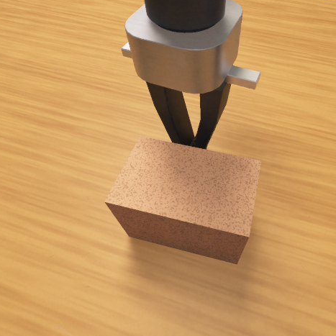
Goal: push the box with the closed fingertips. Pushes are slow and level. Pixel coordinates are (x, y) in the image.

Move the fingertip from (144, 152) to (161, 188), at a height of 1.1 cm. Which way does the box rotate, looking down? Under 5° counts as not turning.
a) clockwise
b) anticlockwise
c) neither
b
